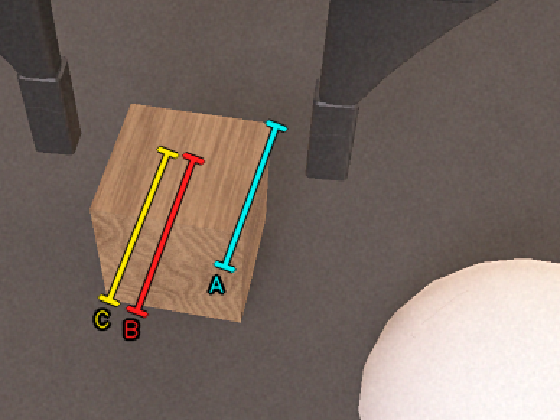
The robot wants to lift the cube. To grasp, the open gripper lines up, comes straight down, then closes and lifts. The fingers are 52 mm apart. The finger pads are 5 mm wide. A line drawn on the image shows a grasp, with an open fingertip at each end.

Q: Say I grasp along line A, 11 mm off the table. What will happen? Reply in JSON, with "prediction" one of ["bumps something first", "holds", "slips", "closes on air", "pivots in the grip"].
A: {"prediction": "bumps something first"}
